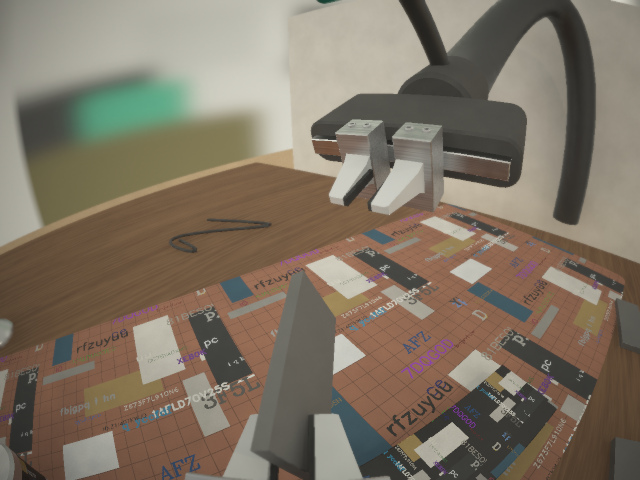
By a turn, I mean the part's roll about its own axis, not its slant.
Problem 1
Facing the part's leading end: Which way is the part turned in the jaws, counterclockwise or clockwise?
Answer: Clockwise
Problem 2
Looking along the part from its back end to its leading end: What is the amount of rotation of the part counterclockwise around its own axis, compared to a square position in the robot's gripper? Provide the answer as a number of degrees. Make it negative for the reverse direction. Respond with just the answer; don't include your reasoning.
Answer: 26.3
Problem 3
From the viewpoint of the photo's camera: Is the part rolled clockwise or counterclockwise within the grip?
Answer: Counterclockwise
